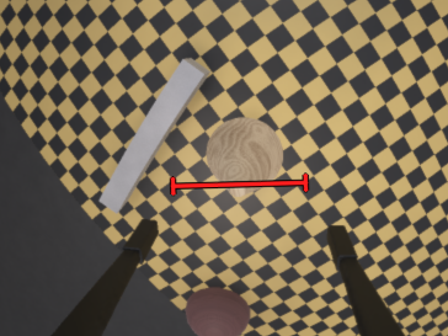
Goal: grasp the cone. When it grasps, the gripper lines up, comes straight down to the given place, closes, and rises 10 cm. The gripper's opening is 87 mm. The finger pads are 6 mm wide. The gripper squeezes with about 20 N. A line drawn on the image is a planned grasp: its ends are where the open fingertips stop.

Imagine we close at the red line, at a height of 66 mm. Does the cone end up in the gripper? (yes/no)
yes
